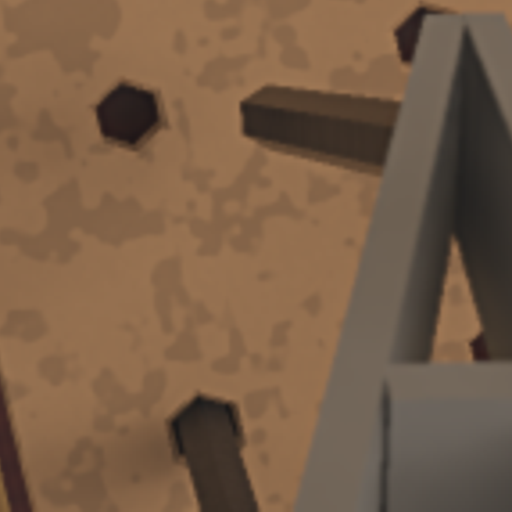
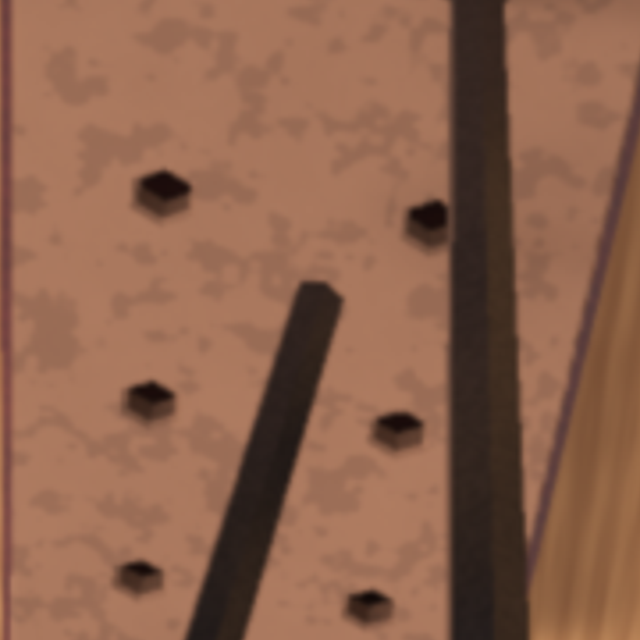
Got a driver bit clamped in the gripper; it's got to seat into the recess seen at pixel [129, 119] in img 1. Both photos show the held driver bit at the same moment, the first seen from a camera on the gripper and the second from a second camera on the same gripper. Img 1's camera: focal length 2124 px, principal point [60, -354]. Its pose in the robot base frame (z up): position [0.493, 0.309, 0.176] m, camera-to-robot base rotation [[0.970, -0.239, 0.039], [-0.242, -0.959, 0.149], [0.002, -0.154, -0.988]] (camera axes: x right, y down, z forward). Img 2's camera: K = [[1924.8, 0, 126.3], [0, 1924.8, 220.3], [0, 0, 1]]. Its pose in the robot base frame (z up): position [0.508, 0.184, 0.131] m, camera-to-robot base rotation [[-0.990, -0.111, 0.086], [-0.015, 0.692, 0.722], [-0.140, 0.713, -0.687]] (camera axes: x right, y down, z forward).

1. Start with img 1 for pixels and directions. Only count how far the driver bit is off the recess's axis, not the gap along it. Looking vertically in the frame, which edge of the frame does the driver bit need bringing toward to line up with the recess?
The bottom edge
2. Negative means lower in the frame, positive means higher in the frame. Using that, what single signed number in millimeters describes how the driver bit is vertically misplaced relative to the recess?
+2 mm
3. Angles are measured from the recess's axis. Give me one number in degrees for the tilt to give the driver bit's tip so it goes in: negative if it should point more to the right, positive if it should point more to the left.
-6.3°
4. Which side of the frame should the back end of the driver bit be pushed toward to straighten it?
Left
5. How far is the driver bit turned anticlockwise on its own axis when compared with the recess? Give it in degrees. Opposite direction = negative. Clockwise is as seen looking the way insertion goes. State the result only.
-13.2
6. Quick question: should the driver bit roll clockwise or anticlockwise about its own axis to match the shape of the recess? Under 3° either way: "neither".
anticlockwise
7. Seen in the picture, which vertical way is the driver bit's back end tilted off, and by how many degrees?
Up, 9.8°
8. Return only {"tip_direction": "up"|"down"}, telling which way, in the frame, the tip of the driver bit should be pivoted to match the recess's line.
{"tip_direction": "up"}
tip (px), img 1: [267, 116]
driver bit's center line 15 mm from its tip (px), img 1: [327, 128]
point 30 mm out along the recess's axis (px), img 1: [166, 234]
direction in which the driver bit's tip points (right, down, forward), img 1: [-0.15, 0.17, 0.97]
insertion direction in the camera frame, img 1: [-0.04, 0.00, 1.00]
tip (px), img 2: [319, 296]
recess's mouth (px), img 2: [434, 227]
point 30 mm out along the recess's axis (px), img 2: [430, 483]
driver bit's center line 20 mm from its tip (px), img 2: [258, 493]
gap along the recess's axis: 1.0 cm
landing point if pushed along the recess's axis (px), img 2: [326, 217]
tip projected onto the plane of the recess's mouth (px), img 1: [247, 85]
